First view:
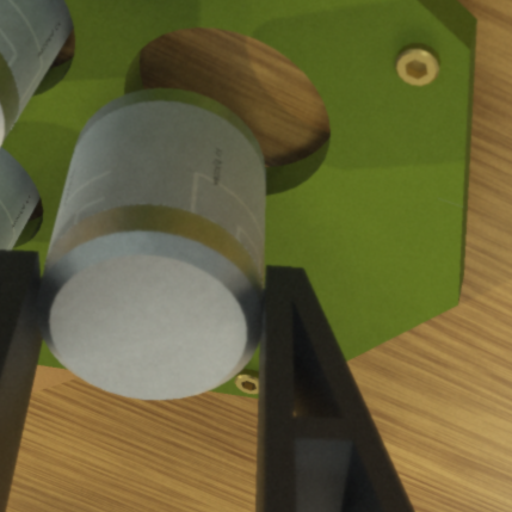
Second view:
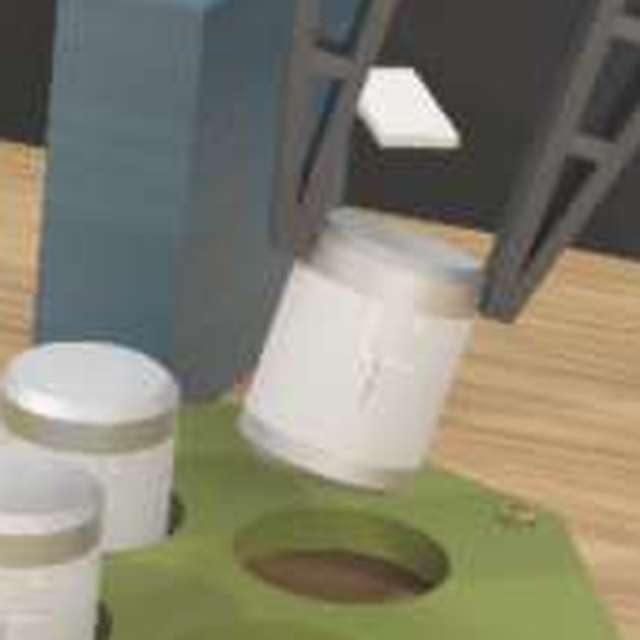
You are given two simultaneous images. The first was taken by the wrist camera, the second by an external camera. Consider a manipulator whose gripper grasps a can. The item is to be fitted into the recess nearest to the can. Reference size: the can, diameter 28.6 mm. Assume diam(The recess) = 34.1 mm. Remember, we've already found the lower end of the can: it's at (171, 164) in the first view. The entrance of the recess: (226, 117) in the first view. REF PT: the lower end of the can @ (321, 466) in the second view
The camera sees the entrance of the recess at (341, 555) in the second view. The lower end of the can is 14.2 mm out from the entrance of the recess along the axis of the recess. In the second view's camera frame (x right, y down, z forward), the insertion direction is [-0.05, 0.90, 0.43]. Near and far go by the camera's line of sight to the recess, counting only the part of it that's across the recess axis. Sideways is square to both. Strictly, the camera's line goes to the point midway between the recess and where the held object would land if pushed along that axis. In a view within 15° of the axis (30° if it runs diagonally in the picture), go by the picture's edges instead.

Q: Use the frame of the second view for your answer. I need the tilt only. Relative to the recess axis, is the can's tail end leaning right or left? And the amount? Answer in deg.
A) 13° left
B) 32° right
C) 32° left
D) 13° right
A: D
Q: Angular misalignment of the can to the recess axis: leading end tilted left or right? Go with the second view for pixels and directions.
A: left
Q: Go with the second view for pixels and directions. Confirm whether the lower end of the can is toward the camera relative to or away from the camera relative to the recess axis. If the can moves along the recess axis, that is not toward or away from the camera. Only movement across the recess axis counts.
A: away
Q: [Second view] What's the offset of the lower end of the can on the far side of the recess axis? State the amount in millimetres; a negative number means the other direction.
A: +1
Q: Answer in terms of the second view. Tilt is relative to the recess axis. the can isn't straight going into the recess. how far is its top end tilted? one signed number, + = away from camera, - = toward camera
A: +12°
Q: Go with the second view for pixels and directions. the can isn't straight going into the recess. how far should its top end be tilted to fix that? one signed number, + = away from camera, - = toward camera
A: -12°
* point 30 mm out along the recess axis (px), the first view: (167, 252)
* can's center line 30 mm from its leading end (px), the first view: (154, 293)
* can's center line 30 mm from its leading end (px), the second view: (386, 286)
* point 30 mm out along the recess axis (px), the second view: (362, 379)
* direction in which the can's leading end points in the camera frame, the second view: [-0.30, 0.92, 0.27]
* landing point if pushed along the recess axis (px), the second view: (311, 548)
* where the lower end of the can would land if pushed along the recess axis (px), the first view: (198, 105)
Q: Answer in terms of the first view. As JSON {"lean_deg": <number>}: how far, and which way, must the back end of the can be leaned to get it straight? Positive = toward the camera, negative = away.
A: {"lean_deg": -14}
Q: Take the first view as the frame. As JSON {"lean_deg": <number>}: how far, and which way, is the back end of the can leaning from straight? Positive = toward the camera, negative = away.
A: {"lean_deg": 14}
